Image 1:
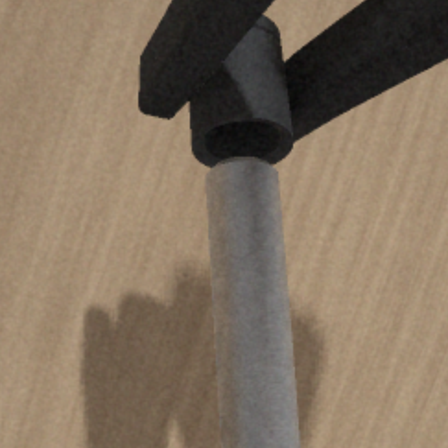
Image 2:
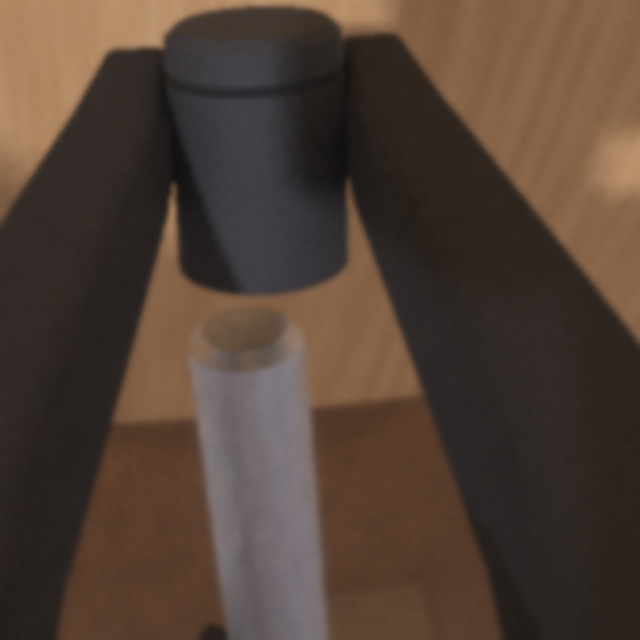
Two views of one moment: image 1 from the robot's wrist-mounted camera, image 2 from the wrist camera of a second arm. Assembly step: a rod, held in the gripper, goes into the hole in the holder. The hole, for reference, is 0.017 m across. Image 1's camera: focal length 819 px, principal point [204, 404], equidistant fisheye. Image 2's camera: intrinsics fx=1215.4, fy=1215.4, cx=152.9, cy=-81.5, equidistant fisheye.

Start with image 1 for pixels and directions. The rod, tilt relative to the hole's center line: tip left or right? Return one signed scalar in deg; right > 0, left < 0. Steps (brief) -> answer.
Tip at [241, 167]
50 mm back along its center line: [257, 403]
If it were straight, that would be at [258, 398]
The difference has a component of 1.5 px left
At about 5.22 px/mm, that's 1.5 / 5.22 = 0.3 mm
Its tail end leans asin(0.3 / 50) = 0° that way
So: 0

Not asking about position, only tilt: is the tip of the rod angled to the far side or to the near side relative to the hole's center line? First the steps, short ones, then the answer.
Tip at [241, 167]
50 mm back along its center line: [257, 403]
If it were straight, that would be at [258, 398]
The difference has a component of 6.9 px to the far side
At about 1.32 px/mm, that's 6.9 / 1.32 = 5.2 mm
Its tail end leans asin(5.2 / 50) = 6° that way, so its tip points to the near side
So: Near side

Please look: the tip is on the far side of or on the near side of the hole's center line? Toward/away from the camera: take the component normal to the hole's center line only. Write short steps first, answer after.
Image 1: tip at [241, 167], hole at [242, 146]
Image 2: tip at [244, 327], hole at [263, 259]
Let g be the gap along the axis, d the offset away from image 1's camera, and s the offset to the right in image 1
s ≈ -0.7 mm
In image 1 it looks 4.6 mm out along the axis: 0.84 g + 0.54 d = 4.6
In image 2 it looks 8.9 mm out along the axis: 0.91 g - 0.34 d + 0.21 s = 8.9
Solving: g = 8.3 mm, d = -4.4 mm
So: Near side

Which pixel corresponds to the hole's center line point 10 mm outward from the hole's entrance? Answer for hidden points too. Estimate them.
[246, 185]

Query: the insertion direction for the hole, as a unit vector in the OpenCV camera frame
[-0.05, -0.97, 0.25]

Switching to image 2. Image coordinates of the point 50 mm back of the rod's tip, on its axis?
[273, 594]

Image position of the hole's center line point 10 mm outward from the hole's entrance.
[266, 326]

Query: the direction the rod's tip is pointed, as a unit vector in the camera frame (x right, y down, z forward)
[-0.12, -0.97, -0.22]

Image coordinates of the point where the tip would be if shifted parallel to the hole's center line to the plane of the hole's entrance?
[241, 271]

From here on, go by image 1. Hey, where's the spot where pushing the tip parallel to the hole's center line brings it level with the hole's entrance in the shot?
[238, 135]
